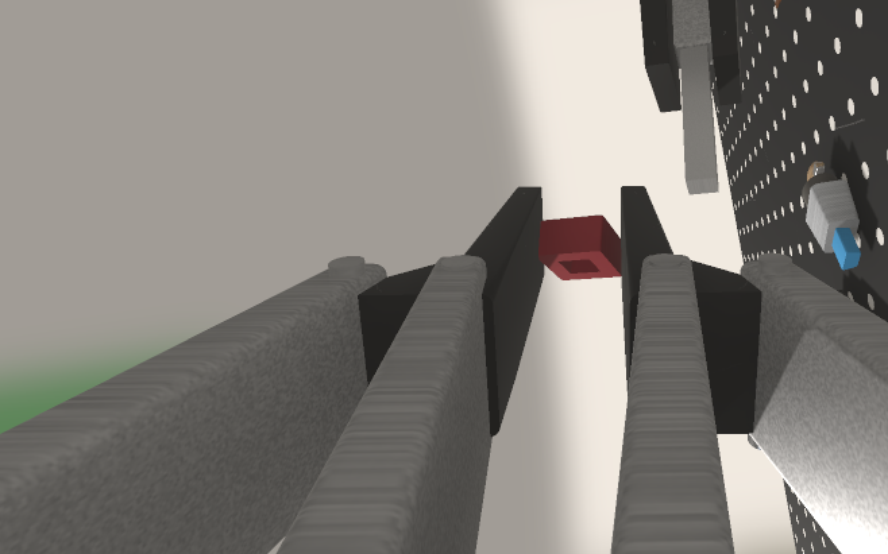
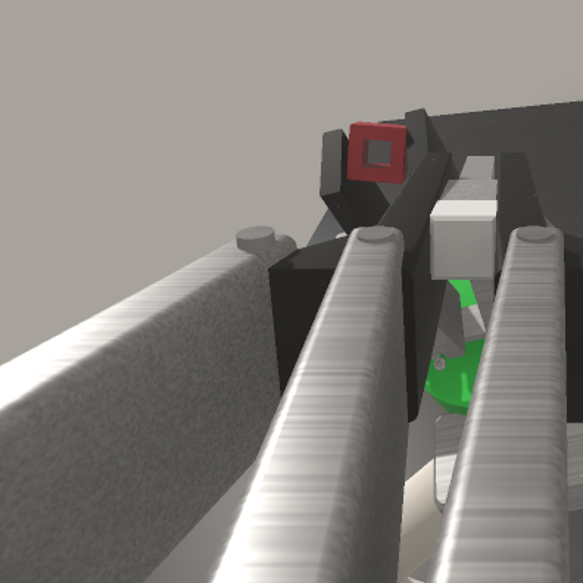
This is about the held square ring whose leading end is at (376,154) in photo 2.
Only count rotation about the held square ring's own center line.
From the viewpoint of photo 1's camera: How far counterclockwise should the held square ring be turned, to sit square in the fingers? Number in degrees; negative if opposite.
-19
